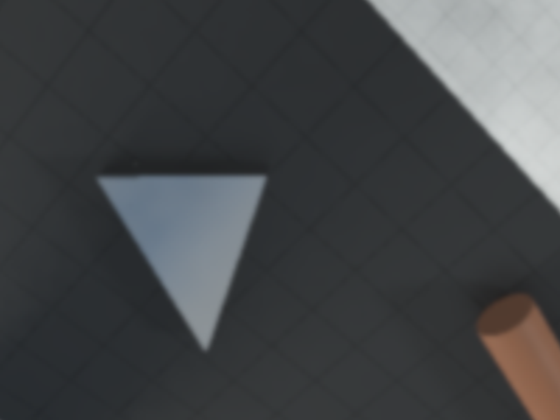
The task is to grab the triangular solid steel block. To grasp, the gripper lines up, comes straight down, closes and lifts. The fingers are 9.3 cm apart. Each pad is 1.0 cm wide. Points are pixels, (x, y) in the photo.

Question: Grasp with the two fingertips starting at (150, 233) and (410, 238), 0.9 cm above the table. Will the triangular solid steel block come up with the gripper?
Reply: No.
